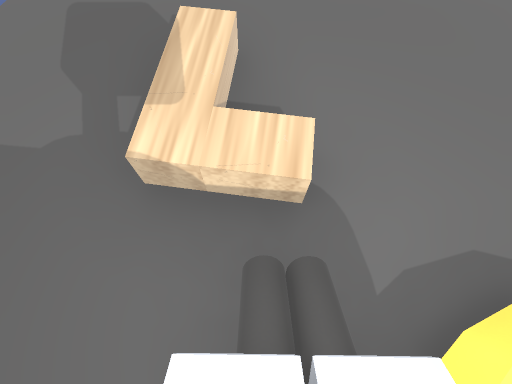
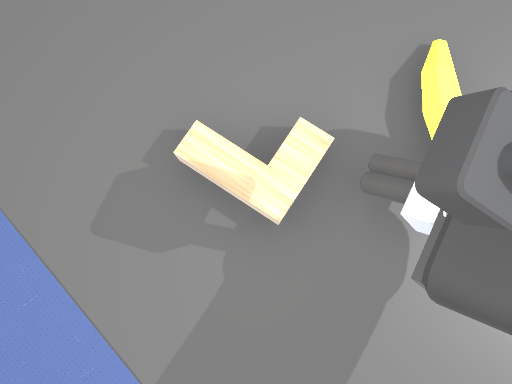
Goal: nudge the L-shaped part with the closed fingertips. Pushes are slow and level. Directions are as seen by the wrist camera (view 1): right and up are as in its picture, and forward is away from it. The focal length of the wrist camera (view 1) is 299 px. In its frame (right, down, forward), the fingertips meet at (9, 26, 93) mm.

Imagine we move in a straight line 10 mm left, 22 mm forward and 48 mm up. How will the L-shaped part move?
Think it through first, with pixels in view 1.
The push goes from (284, 276) to (254, 134).
In view 1, it goes mostly up.
The center of mass is at (212, 111). Projected to the push's height, it's at (211, 104).
The push's line passes right of the center of mass.
Pushing up, right of the center of mass, turns it counterclockwise.
Answer: It slides, and turns counterclockwise by about 15° (seen from above).
